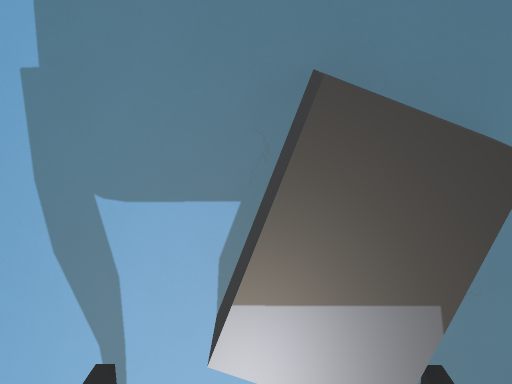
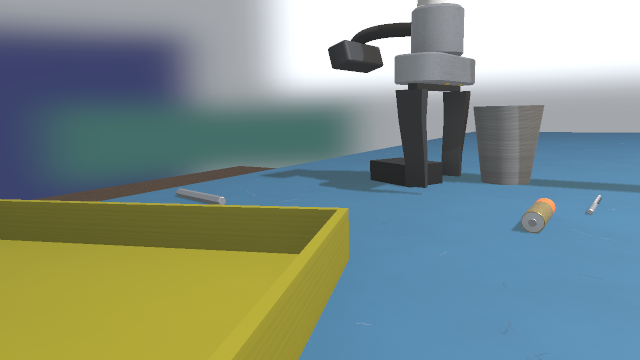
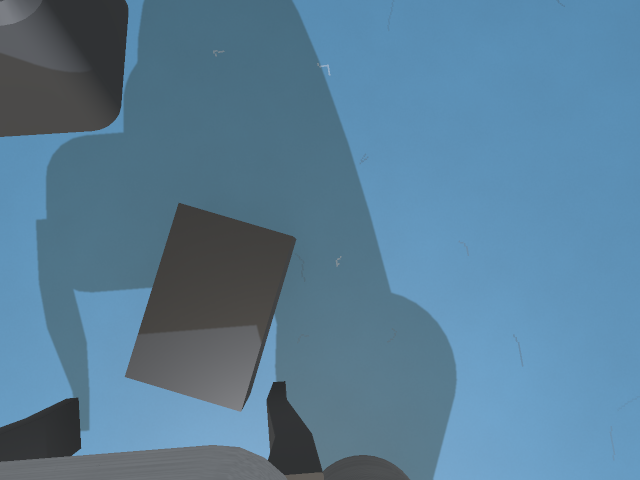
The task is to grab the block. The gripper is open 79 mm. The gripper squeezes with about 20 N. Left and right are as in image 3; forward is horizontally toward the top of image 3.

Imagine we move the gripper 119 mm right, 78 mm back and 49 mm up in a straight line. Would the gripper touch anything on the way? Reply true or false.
true
